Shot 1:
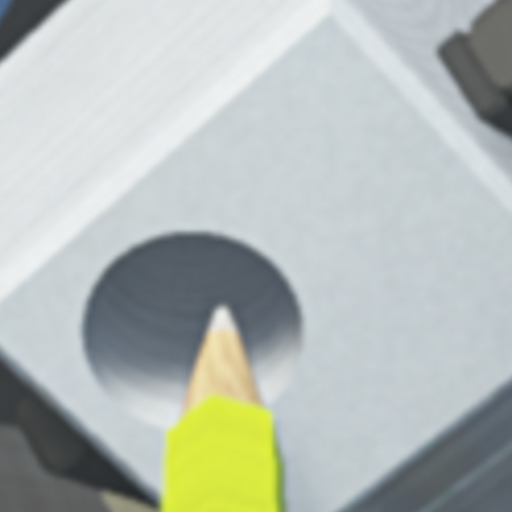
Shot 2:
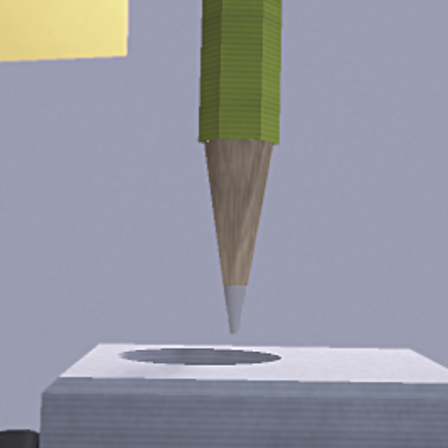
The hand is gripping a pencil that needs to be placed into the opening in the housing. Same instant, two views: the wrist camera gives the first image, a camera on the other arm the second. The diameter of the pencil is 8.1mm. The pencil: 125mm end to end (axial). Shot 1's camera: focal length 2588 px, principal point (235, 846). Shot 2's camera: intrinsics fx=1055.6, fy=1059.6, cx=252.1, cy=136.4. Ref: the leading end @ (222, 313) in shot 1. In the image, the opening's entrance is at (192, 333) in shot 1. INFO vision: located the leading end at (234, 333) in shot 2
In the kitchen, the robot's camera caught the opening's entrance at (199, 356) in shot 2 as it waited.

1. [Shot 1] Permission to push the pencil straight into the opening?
Yes. It's lined up and straight, so slide it straight in.
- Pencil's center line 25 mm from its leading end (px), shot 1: (225, 498)
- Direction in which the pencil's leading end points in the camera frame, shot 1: [-0.01, -0.63, 0.78]
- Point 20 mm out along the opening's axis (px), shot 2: (204, 149)
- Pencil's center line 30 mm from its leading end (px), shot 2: (241, 31)
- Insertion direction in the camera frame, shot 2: [-0.02, 0.99, -0.11]
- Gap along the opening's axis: 0.0021 m
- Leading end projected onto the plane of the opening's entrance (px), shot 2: (233, 356)
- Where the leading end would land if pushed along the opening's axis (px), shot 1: (222, 299)
